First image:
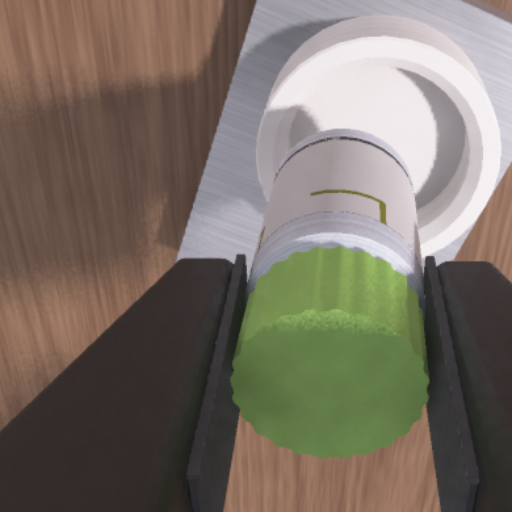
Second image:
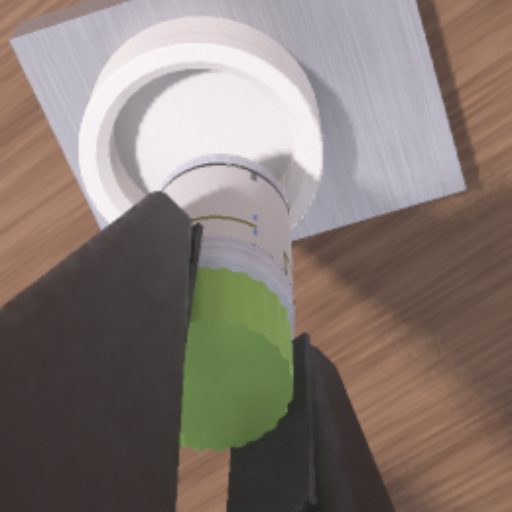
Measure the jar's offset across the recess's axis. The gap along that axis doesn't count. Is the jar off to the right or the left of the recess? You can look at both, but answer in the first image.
It's off to the left.

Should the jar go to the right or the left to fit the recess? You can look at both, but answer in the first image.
It should go to the right.

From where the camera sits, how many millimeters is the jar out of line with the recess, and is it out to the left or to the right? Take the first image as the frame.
5.5 mm, to the left
